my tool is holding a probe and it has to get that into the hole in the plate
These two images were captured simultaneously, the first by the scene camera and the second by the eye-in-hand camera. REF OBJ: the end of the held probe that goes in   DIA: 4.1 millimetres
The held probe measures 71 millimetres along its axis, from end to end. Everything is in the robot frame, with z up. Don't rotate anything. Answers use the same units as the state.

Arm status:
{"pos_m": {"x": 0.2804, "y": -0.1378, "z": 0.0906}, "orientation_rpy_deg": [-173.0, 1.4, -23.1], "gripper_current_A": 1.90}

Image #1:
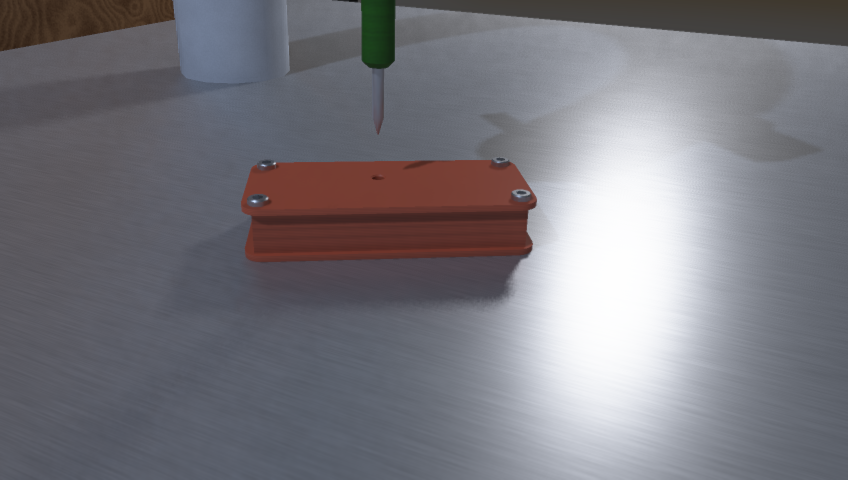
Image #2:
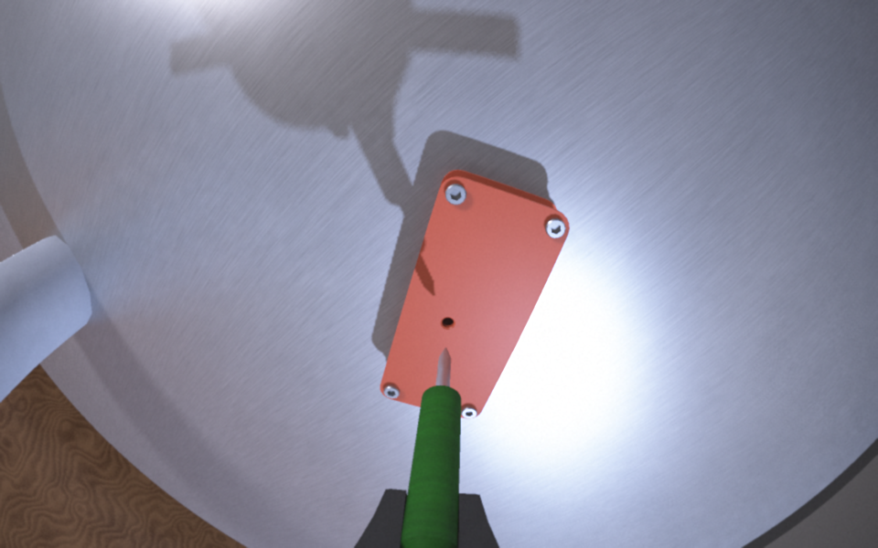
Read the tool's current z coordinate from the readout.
0.0906 m

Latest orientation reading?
[-173.0, 1.4, -23.1]

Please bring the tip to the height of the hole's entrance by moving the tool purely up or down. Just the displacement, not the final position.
{"x": 0.0000, "y": 0.0000, "z": -0.0157}
